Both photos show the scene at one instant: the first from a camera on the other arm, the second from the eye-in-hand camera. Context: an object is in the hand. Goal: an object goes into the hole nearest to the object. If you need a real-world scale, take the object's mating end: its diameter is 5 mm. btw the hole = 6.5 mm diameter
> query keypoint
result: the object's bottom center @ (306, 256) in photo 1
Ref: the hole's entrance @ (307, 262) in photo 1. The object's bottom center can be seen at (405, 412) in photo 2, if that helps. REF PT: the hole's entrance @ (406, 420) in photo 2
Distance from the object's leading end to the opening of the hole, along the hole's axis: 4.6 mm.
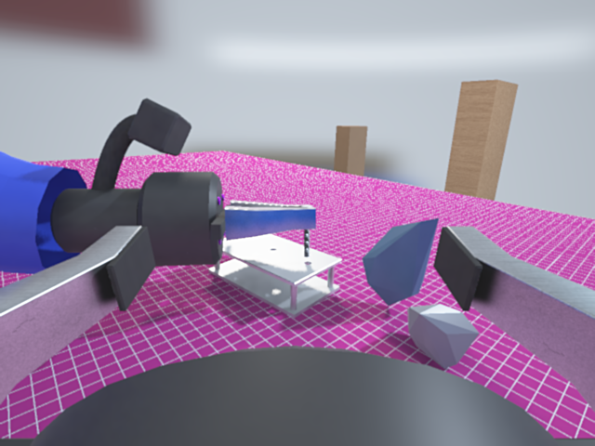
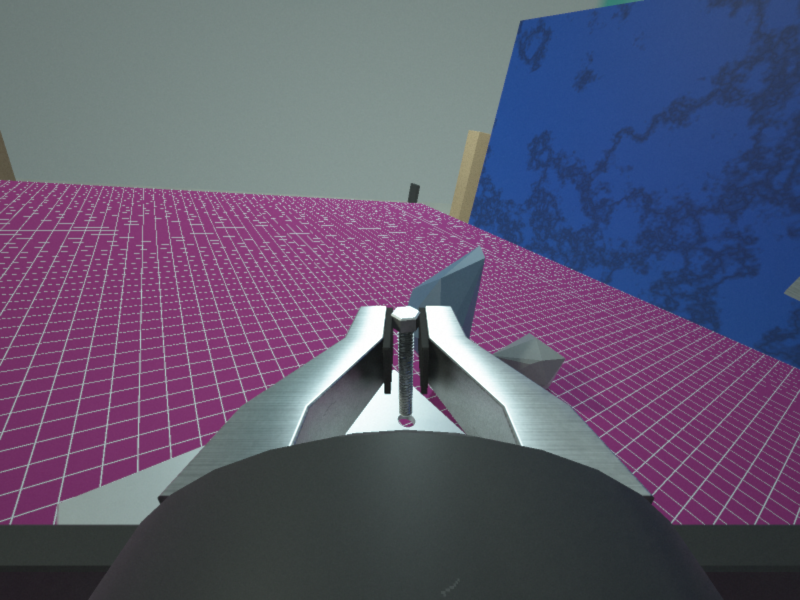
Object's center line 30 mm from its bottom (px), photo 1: (306, 218)
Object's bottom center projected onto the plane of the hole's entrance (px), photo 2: (403, 421)
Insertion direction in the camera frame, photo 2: [-0.17, 0.89, 0.43]

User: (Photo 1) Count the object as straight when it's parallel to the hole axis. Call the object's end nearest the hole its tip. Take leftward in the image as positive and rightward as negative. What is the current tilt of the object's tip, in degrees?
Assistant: -2°

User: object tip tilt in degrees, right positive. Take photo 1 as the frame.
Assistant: 2
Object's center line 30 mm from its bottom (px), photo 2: (405, 338)

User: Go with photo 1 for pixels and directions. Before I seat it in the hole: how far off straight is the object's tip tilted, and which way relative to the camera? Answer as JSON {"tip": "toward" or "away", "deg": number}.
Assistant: {"tip": "toward", "deg": 10}

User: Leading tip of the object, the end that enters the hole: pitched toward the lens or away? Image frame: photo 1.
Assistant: Toward the lens

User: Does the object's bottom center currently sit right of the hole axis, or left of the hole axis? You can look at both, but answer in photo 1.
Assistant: Left
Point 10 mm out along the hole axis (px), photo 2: (411, 398)
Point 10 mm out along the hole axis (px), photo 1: (308, 250)
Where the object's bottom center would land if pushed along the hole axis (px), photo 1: (306, 262)

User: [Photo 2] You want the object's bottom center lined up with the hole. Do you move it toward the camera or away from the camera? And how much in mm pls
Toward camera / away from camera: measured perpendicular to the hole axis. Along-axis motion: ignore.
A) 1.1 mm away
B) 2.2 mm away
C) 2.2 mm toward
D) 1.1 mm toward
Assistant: A

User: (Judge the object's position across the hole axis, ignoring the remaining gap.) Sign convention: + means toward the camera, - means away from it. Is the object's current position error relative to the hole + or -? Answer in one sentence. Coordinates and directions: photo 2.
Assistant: The error is +.

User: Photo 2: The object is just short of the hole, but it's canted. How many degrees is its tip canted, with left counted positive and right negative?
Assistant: -10°
